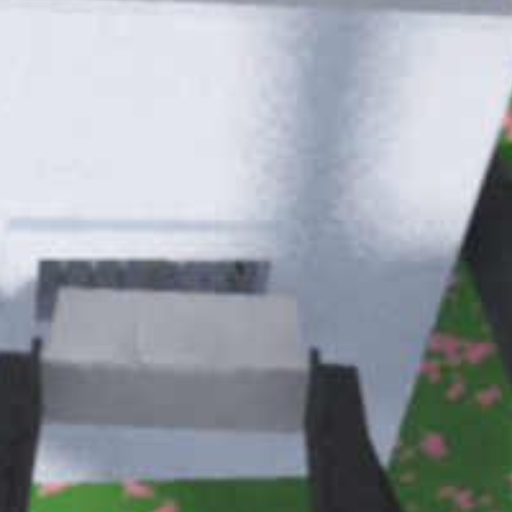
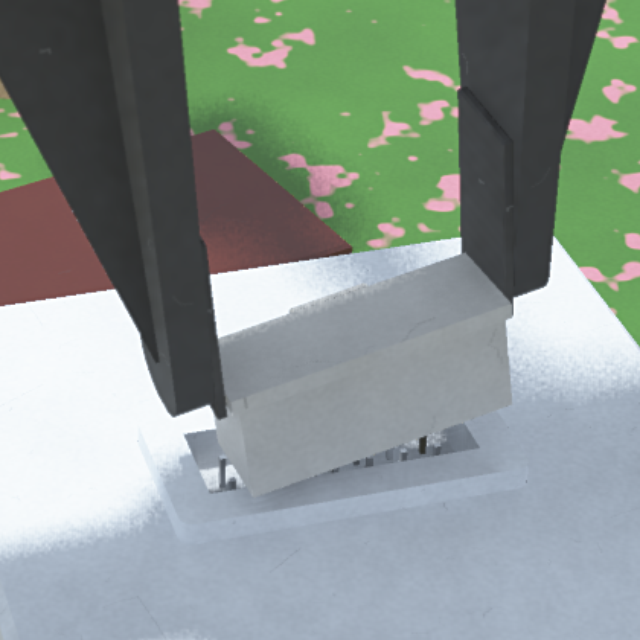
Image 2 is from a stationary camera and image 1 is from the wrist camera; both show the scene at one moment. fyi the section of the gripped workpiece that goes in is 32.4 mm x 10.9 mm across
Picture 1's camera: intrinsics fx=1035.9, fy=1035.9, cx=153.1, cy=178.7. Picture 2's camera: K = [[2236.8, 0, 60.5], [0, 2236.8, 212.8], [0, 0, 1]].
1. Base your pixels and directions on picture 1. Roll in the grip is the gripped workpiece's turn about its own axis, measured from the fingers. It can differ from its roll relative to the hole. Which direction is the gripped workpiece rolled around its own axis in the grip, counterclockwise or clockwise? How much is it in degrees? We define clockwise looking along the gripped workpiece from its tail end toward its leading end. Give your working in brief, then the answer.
Across its leading end, its midline runs from (61, 316) to (292, 325)
Square in the fingers, that would run from (61, 316) to (292, 325)
So it's rolled about 0°
So: 0°
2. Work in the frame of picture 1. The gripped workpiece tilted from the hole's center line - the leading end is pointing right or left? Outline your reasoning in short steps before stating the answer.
Leading end at (176, 321)
10 mm back along its center line: (174, 371)
If it were straight, that would be at (186, 372)
The difference has a component of 11.2 px left
At about 7.56 px/mm, that's 11.2 / 7.56 = 1.5 mm
Its tail end leans asin(1.5 / 10) = 9° that way, so its leading end points right
So: Right
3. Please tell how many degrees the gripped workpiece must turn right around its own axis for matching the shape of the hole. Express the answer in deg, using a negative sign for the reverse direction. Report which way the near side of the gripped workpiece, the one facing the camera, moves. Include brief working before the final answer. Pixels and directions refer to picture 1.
Across its leading end, its midline runs from (61, 316) to (292, 325)
Matched to the hole, that would run from (61, 309) to (290, 332)
So it's rolled about 5° left
So: 5
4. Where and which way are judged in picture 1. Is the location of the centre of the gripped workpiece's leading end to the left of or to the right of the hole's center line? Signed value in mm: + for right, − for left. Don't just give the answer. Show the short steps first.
Leading end at (176, 321), hole at (153, 290)
Gap along the axis ≈ 3.6 mm
Pushed straight in, it lands at (173, 304)
Its miss has a component of 16.9 px right
Scale that way ≈ 7.03 px/mm
Offset = 16.9 / 7.03 = 2.4 mm
So: 2.4
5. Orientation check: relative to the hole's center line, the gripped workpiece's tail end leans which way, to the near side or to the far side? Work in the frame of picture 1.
Near side
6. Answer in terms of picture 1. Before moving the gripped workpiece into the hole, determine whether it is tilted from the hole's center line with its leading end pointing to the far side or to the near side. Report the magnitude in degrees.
Far side, 3°
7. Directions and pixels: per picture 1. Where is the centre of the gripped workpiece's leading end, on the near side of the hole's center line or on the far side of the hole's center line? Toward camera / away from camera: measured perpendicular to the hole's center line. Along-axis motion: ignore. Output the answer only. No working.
Far side
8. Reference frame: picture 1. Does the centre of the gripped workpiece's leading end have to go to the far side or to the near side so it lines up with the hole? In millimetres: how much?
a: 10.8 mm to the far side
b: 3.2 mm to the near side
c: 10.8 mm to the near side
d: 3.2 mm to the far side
b
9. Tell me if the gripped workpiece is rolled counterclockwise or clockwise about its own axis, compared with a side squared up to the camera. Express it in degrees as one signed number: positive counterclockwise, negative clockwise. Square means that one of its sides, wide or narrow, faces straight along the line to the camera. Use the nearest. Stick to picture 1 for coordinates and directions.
0
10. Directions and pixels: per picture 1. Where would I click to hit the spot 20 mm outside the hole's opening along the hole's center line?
(171, 394)
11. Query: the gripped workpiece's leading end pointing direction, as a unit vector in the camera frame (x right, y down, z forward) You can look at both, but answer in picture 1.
[0.04, -0.55, 0.84]
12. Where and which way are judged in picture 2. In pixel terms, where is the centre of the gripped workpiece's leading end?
(364, 425)
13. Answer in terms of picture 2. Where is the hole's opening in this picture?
(330, 441)
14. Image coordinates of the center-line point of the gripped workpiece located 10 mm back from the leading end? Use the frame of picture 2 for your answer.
(355, 358)
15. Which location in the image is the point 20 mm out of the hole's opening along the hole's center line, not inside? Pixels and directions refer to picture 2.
(338, 301)
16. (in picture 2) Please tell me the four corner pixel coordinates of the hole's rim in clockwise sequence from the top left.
(182, 433), (444, 391), (480, 448), (210, 493)
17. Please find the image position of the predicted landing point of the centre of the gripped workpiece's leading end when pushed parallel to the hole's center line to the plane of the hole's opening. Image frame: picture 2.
(362, 449)
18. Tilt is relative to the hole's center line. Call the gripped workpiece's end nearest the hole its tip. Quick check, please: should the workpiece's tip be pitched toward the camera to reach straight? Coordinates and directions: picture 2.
Yes
